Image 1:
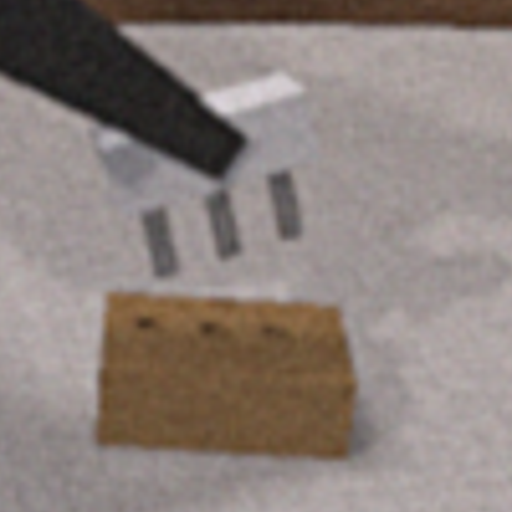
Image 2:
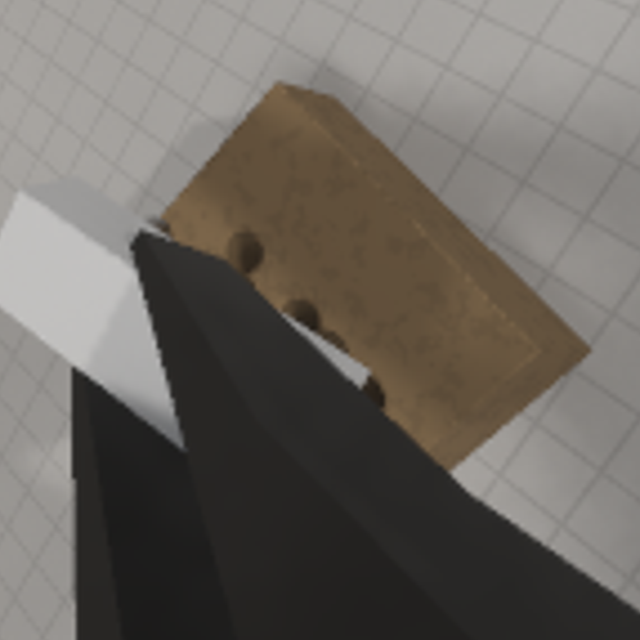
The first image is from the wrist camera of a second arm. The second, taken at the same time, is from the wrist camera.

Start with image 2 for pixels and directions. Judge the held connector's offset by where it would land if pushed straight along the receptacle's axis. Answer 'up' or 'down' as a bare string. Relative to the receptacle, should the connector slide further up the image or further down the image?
down

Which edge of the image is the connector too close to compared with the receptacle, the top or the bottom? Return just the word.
top

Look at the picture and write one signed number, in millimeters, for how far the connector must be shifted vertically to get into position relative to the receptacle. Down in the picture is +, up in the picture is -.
+3.6 mm

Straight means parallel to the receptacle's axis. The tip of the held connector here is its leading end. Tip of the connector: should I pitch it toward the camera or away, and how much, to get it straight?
Toward, 11.6°

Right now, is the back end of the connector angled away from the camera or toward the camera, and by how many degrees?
Toward the camera, 11.6 degrees

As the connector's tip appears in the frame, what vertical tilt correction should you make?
Tip tilted down

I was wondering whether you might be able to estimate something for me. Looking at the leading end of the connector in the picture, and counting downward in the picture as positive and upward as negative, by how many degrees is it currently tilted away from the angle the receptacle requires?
-11.8°

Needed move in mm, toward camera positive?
-1.7 mm

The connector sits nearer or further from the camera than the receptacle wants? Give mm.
Nearer, 1.7 mm.

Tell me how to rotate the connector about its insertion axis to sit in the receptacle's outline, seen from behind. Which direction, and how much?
Clockwise, 12.8 degrees

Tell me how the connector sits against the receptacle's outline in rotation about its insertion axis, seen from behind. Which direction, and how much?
Counterclockwise, 12.8 degrees

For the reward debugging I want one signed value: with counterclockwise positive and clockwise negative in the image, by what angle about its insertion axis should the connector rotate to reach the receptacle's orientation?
-12.8°
